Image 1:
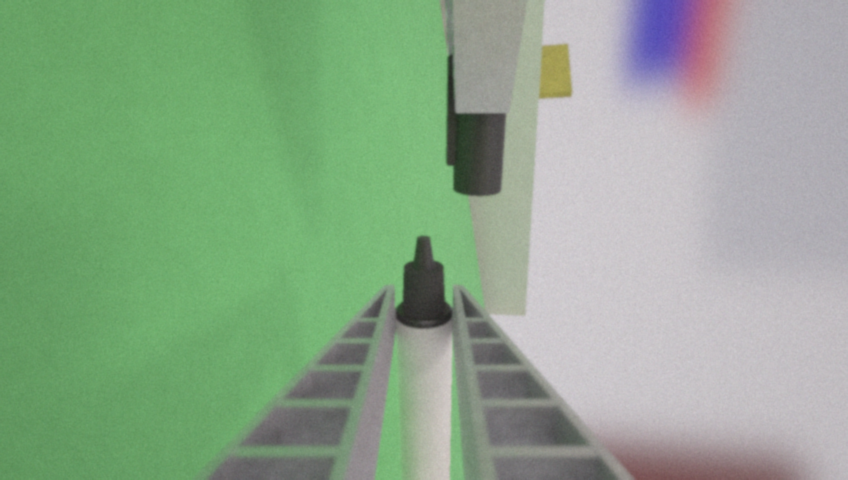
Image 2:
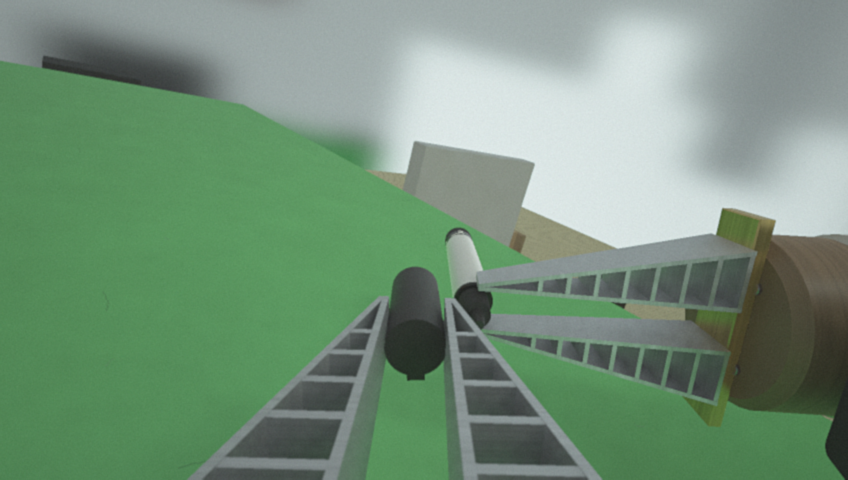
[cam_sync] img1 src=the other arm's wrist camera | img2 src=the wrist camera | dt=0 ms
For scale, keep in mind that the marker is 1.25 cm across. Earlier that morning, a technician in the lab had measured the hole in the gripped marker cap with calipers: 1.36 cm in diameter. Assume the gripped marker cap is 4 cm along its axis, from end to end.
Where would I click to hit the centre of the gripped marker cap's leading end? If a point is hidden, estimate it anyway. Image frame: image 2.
x=415, y=287
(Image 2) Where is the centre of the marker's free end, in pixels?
x=479, y=325
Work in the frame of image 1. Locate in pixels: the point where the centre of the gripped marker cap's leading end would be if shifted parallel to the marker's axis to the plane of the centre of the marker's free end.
x=476, y=214
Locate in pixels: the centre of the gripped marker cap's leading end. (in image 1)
x=476, y=190
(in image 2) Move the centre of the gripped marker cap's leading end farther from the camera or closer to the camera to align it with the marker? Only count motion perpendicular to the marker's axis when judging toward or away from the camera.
farther
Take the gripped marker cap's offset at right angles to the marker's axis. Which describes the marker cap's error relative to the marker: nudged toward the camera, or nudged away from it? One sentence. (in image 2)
It's nudged toward the camera.
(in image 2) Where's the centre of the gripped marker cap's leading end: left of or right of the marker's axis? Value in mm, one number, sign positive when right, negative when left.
-21
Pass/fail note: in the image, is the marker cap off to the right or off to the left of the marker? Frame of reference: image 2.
Off to the left
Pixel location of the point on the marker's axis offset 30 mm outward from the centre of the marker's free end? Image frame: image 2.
x=490, y=371
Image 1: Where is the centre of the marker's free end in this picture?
x=423, y=237
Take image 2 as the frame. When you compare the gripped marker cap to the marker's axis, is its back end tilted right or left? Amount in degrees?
right, 2°
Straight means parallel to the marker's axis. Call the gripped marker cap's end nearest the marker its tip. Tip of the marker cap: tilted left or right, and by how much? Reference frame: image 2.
Left by 2°
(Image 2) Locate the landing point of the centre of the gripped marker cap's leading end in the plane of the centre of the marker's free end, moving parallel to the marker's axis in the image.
x=415, y=279
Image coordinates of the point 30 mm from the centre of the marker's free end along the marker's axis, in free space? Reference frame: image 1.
x=422, y=122
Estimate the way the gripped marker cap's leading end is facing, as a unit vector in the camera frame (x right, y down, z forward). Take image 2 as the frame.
[-0.04, -0.26, 0.97]
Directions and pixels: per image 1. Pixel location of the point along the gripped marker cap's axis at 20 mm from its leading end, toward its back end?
x=479, y=125
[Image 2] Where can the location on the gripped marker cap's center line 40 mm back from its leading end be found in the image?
x=415, y=347
